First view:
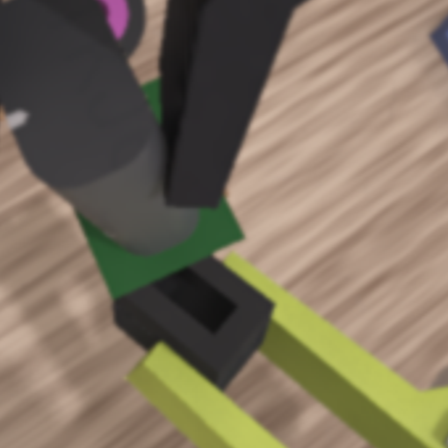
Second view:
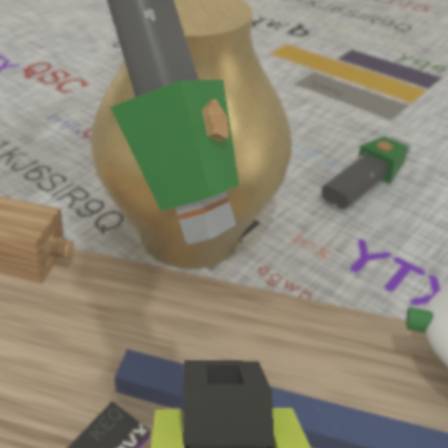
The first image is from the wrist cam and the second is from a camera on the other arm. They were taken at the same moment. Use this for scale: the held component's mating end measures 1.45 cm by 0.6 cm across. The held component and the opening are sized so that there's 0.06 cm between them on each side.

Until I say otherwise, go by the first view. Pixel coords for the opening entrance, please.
(191, 293)
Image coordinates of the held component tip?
(168, 223)
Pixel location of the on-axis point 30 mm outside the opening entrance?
(198, 227)
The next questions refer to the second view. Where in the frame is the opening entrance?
(224, 374)
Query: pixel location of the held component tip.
(212, 234)
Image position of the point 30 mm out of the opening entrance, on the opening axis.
(220, 223)
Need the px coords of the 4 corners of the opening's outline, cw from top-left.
(206, 365), (238, 365), (244, 384), (207, 383)
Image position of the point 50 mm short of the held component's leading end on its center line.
(148, 23)
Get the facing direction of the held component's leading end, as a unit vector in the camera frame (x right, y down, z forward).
[0.29, 0.94, -0.16]
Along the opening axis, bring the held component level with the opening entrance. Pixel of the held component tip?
(215, 368)
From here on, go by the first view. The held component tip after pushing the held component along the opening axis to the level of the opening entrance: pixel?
(166, 283)
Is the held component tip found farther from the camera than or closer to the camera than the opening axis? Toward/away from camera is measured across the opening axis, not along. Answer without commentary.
Farther
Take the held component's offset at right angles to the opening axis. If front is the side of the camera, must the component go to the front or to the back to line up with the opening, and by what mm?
To the front, 1.4 mm.
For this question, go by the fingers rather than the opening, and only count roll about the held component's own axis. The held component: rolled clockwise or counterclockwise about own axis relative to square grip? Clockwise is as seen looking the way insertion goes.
Counterclockwise
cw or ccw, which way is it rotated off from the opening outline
cw
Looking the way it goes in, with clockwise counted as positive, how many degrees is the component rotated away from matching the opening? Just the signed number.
+27
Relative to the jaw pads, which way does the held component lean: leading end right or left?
Right
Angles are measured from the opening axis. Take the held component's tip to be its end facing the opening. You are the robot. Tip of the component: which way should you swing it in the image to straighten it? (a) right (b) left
b
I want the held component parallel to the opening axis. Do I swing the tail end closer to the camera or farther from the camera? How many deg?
Farther, 15°
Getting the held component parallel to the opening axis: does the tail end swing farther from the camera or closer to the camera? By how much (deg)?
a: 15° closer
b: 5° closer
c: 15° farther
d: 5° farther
c
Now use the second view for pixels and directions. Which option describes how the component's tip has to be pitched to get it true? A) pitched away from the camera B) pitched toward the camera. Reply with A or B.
B
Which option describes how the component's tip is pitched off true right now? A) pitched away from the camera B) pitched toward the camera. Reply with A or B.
A
